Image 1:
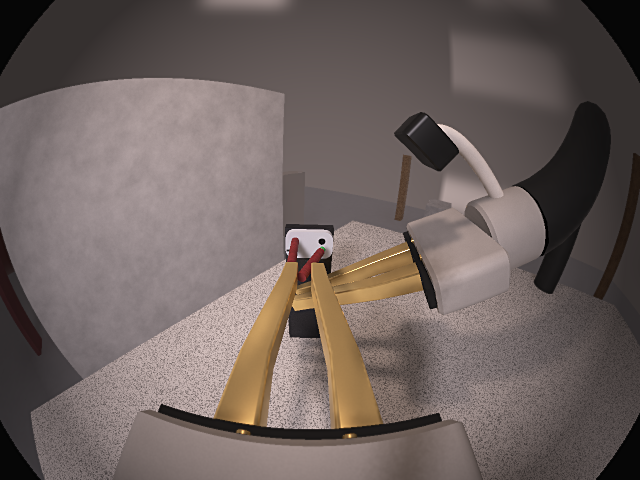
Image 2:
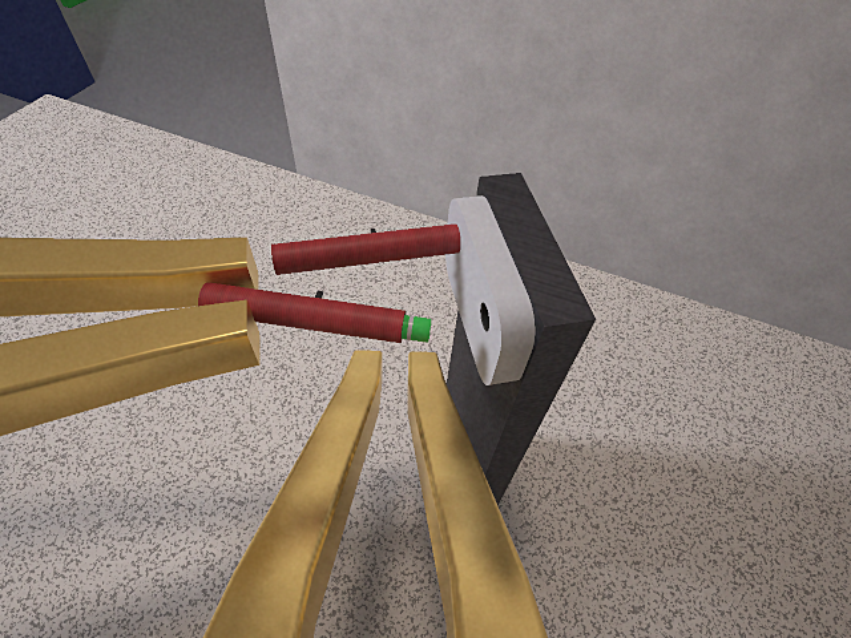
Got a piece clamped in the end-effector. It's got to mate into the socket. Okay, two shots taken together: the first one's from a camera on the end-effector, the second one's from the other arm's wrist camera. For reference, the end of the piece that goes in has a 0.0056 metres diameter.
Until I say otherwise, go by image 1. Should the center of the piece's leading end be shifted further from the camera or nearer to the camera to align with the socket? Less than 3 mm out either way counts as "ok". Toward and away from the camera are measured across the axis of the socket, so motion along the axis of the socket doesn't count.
ok
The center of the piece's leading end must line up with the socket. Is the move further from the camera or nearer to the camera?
Nearer
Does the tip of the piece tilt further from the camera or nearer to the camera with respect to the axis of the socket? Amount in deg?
3° further
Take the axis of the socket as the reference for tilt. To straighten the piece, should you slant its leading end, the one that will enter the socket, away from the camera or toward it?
toward
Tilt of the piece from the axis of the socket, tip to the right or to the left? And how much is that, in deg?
19° right
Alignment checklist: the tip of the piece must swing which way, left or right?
left
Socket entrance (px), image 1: [321, 241]
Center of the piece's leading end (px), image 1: [322, 249]
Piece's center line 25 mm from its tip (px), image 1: [313, 261]
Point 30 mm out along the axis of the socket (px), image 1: [323, 255]
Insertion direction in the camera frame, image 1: [-0.02, -0.43, 0.90]
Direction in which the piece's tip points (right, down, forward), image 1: [0.31, -0.39, 0.87]
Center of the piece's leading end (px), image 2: [430, 330]
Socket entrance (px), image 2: [484, 317]
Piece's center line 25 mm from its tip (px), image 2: [323, 315]
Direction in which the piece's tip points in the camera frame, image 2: [0.99, 0.14, -0.03]
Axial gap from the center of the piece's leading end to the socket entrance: 12.9 mm
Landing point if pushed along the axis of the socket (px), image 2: [483, 323]
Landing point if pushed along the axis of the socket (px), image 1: [322, 243]
